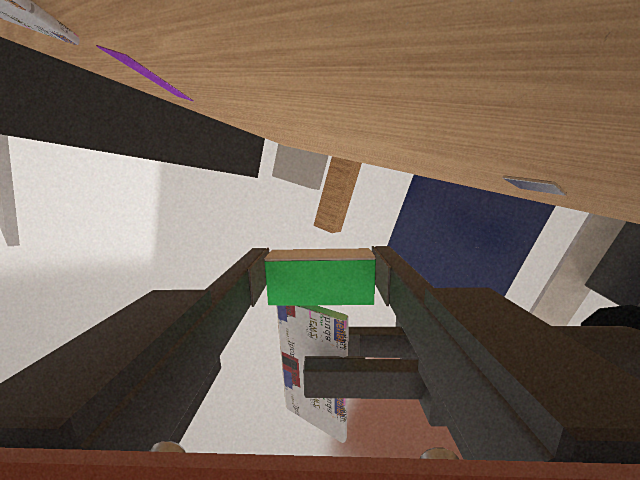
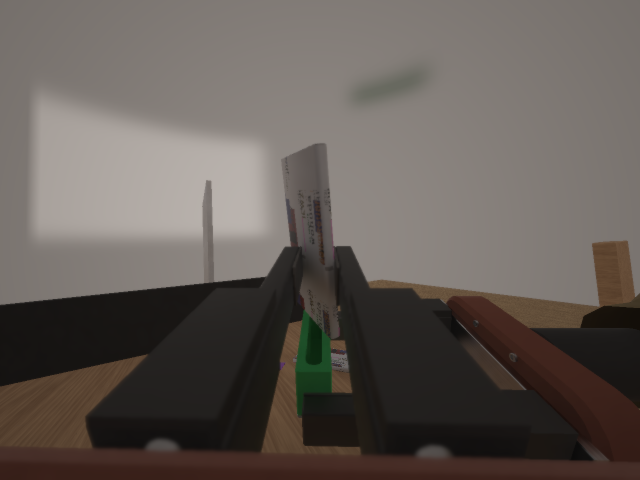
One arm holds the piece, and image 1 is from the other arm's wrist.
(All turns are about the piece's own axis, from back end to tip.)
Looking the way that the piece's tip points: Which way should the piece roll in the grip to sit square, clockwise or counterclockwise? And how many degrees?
clockwise, 28.1 deg
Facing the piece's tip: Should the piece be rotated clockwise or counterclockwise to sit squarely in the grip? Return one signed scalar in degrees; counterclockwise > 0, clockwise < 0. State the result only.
28.1
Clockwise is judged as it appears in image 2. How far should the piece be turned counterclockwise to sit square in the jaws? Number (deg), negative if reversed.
-28.1
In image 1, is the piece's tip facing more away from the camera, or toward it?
toward
